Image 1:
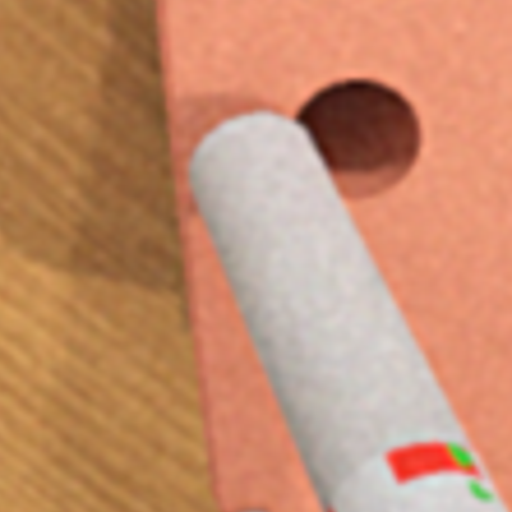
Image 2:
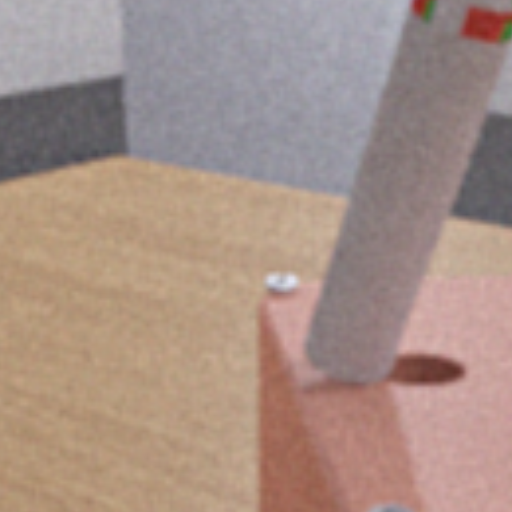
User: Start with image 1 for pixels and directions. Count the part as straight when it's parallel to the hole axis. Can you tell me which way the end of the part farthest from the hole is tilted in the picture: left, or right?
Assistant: Right
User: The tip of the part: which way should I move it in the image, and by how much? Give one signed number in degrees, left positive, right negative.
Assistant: -12°
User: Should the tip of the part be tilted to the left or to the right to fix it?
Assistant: The tip should be tilted to the right.
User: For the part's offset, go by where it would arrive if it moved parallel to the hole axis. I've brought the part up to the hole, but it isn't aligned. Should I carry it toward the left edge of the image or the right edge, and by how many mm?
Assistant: The right edge, 13.1 mm
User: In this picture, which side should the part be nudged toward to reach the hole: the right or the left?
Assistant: It should be nudged toward the right.
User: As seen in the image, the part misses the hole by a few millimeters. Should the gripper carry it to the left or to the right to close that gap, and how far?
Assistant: To the right, 13.1 mm
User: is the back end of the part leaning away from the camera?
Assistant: yes
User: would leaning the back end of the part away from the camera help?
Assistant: no
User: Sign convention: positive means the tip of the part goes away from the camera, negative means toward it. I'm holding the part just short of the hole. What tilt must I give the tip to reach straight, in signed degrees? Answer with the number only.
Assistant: 14
